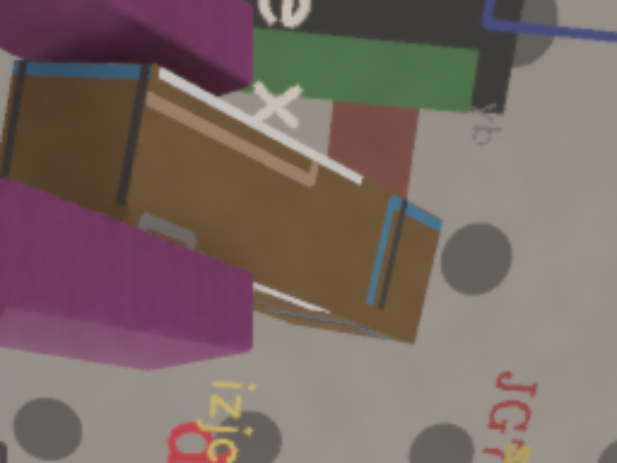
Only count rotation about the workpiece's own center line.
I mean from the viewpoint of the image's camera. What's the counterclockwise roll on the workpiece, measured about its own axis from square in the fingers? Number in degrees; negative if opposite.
-16

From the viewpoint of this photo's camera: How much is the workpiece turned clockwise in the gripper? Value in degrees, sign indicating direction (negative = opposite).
16

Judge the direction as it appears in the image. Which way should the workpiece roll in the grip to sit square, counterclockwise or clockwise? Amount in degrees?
16° counterclockwise
